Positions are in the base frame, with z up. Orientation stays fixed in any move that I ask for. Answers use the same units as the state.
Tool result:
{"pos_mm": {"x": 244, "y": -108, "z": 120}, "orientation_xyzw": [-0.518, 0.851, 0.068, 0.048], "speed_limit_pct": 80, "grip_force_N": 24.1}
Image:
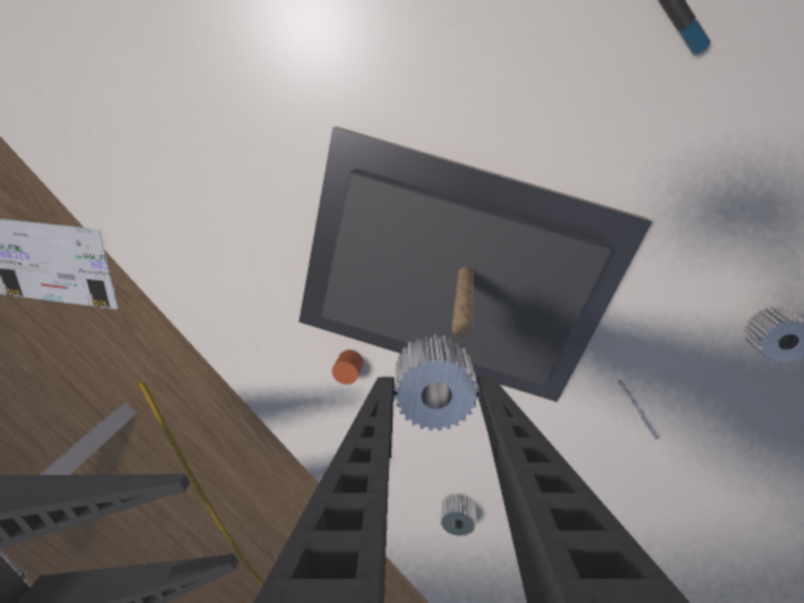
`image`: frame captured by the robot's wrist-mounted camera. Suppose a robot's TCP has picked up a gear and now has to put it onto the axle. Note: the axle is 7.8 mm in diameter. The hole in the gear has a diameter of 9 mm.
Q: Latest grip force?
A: 24.1 N
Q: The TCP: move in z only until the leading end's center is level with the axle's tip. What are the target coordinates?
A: {"x": 244, "y": -108, "z": 88}
